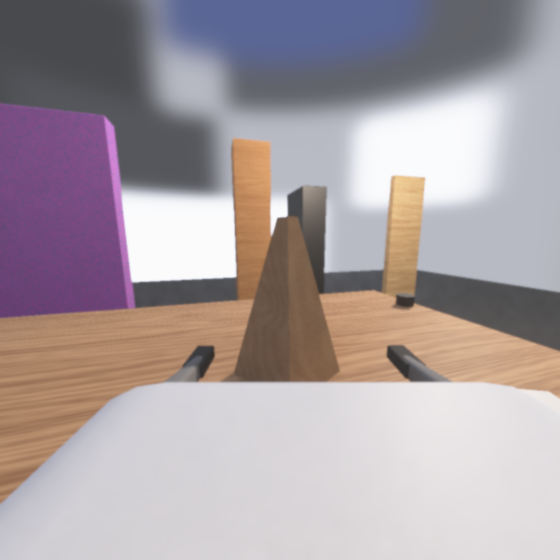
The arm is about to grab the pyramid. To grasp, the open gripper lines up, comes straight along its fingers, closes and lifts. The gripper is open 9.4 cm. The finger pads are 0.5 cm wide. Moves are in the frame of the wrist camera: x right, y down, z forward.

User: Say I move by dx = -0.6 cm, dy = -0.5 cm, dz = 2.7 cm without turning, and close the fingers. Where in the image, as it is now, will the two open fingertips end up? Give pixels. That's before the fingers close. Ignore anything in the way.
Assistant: (216, 331) and (358, 331)

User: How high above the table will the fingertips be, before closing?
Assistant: 3.6 cm

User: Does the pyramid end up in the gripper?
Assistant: No.
